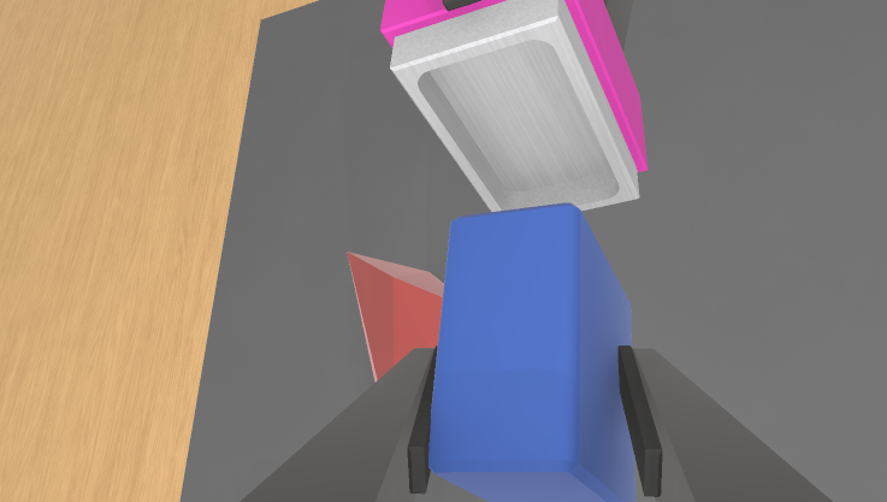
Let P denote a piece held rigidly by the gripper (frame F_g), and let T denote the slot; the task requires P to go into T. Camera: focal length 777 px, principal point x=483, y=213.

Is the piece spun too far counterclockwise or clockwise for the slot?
Clockwise
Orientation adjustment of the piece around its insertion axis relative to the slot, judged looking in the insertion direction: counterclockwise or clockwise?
counterclockwise
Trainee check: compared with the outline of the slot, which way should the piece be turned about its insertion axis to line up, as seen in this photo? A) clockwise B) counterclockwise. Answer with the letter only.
B
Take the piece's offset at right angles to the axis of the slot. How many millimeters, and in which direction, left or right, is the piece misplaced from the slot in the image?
3 mm, right
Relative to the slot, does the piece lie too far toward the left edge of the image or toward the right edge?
It lies too far toward the right edge.
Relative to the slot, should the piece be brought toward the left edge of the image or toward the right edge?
It should be brought toward the left edge.
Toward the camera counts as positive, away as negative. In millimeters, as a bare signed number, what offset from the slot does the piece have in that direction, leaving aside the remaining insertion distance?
-7
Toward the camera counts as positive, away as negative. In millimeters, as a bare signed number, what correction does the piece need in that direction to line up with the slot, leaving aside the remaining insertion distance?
7
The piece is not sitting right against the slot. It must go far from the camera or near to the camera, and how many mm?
Near to the camera, by 7 mm.
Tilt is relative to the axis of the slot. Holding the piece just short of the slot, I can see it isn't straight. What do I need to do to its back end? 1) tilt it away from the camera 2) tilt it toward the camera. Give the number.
2
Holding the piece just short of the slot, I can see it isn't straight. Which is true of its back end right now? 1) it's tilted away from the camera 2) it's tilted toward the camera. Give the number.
1
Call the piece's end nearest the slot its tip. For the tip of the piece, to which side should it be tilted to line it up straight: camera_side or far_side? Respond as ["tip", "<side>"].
["tip", "far_side"]
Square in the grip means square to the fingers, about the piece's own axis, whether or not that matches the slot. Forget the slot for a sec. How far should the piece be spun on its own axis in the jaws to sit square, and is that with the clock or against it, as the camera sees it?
18 degrees with the clock
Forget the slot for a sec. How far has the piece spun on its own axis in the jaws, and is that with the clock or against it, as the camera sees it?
18 degrees against the clock
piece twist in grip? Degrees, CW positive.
-18°
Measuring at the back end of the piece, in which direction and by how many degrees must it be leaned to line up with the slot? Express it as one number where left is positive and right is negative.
-2°
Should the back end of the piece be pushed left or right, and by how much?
Right, 2°
